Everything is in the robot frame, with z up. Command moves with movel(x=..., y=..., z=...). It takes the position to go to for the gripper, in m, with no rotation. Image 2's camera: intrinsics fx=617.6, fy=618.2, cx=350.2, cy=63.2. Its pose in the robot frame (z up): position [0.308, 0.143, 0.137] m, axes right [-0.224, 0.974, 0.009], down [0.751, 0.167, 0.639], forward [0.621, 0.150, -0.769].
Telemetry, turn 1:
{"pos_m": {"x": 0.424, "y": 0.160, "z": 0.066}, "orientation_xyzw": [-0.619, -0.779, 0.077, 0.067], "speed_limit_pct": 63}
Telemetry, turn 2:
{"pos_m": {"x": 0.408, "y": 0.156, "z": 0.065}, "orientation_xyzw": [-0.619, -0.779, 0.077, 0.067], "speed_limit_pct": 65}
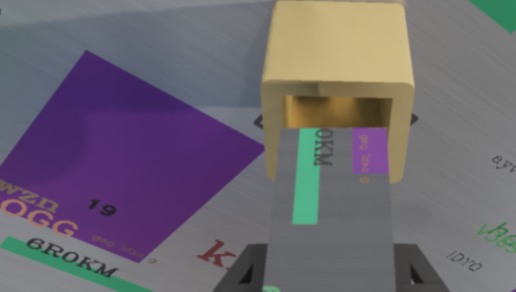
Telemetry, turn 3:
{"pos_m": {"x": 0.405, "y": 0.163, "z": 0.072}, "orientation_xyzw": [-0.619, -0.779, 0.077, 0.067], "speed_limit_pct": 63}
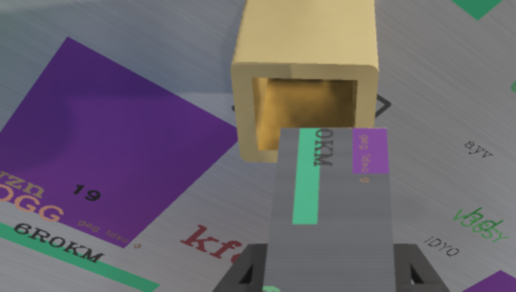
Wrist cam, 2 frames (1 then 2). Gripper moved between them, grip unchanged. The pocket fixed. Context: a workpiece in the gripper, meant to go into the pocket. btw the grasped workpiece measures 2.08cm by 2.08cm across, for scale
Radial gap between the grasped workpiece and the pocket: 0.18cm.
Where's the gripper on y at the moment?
0.163

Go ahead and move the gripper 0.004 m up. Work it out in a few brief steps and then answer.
Now at {"x": 0.405, "y": 0.163, "z": 0.072}
Move by {"x": 0.000, "y": 0.000, "z": 0.004}
x: 0.405 + 0.000 = 0.405
y: 0.163 + 0.000 = 0.163
z: 0.072 + 0.004 = 0.076
Answer: movel(x=0.405, y=0.163, z=0.076)

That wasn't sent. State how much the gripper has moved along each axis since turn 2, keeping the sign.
{"x": -0.003, "y": 0.007, "z": 0.007}
